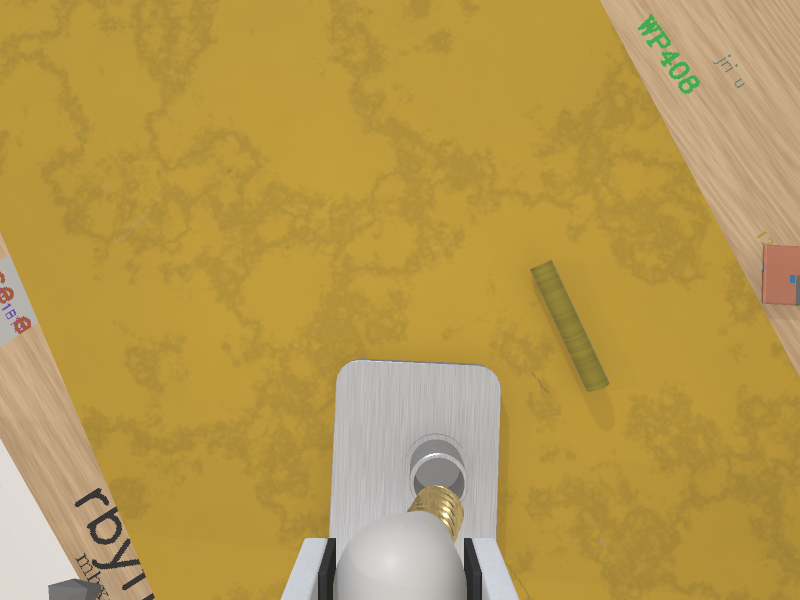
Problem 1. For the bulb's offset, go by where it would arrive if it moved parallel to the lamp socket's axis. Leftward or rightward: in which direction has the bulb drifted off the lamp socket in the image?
Leftward
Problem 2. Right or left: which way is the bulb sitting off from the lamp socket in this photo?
left
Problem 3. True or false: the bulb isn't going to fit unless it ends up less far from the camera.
True
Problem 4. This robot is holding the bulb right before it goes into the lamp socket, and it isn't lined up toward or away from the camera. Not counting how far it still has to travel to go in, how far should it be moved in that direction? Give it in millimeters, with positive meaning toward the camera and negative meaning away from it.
+4 mm
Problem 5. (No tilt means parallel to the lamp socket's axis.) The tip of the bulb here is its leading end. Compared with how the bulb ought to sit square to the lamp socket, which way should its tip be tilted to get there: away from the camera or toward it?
Away from the camera
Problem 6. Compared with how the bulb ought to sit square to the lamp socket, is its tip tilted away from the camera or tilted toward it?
Toward it
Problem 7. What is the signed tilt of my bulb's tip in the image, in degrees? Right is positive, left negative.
19°
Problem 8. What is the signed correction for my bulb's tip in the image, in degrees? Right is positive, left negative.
-19°
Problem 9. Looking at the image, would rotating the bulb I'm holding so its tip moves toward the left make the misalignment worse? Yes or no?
No
